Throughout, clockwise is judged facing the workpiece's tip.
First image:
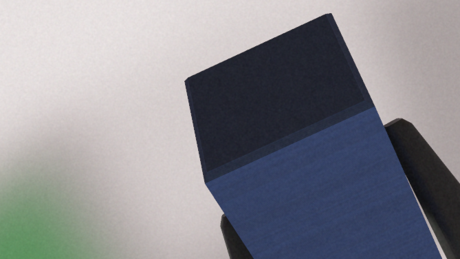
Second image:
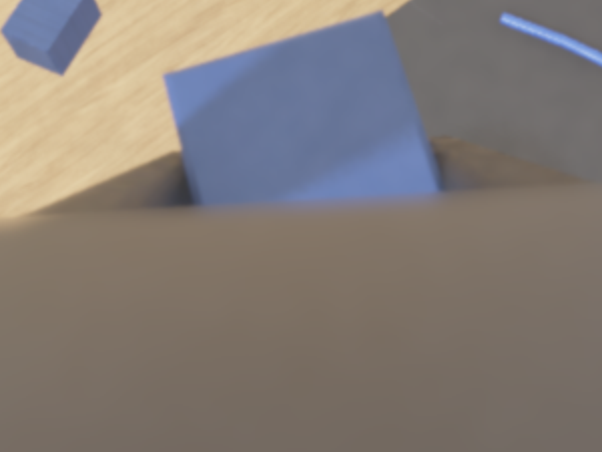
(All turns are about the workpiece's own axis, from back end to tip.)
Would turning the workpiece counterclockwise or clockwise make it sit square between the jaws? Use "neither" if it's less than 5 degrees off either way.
counterclockwise
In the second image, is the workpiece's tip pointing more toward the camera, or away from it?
away
